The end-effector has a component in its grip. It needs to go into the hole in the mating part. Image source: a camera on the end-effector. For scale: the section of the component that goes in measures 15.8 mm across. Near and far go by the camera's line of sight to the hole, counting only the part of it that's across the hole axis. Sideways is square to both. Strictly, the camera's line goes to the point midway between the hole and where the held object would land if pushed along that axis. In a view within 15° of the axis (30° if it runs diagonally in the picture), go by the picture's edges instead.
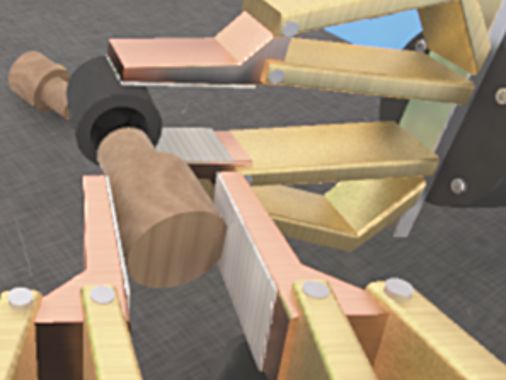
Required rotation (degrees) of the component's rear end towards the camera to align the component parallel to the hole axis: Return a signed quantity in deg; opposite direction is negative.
9
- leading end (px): (122, 149)
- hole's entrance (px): (119, 132)
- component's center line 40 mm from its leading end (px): (177, 248)
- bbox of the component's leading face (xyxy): [98, 128, 147, 169]
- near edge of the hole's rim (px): (110, 108)
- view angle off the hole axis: 32°
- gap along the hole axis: 10 mm
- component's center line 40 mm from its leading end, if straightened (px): (154, 238)
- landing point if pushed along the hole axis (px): (116, 132)
